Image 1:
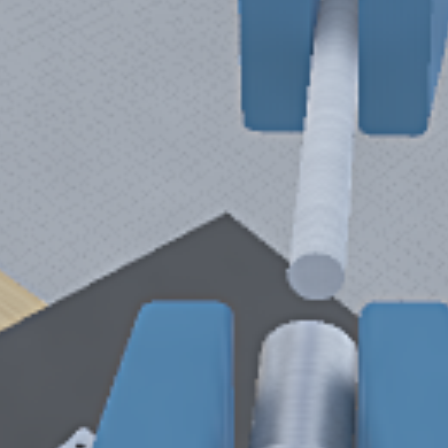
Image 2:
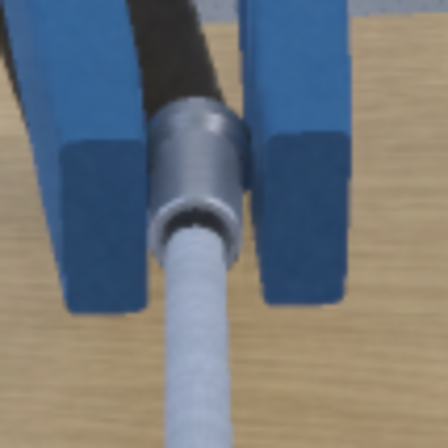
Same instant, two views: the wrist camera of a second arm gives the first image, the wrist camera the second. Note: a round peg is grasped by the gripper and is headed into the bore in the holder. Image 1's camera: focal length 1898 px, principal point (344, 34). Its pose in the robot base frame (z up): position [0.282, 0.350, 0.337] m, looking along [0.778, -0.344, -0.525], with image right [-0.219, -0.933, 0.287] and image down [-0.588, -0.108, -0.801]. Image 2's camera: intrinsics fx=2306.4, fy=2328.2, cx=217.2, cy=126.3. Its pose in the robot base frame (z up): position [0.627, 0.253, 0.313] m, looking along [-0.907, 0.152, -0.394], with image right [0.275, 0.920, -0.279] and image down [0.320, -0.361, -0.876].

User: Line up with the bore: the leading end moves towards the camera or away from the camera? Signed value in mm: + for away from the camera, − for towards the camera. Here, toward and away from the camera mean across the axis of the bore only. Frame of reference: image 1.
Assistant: +3.0
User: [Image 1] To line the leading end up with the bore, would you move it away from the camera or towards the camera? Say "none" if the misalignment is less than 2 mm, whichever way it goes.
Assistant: away
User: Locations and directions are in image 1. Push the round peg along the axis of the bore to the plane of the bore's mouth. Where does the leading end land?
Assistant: (310, 332)
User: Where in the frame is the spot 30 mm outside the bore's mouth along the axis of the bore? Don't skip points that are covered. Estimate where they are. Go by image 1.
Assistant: (327, 175)
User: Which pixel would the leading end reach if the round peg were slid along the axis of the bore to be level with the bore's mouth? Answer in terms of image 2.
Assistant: (195, 214)
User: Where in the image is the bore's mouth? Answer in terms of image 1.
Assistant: (310, 355)
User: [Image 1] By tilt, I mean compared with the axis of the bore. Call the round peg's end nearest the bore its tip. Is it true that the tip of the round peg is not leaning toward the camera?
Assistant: No
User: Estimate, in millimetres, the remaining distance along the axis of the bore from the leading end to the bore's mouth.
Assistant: 8.7 mm
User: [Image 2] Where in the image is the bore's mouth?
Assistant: (195, 240)
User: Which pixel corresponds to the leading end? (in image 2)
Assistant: (194, 252)
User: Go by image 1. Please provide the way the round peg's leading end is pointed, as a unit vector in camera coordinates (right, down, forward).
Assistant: [-0.04, 0.45, -0.89]
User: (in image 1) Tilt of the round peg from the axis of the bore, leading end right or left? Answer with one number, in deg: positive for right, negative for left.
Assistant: 0
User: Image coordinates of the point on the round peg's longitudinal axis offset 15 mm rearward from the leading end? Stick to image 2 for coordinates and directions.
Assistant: (196, 339)
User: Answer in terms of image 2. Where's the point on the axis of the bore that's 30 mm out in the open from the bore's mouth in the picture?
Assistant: (194, 387)
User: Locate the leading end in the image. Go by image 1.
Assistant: (316, 276)
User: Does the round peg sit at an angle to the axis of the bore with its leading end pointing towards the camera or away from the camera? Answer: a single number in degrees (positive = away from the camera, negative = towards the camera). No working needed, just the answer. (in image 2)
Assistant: -6
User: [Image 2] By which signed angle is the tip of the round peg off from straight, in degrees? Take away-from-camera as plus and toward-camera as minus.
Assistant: -6°
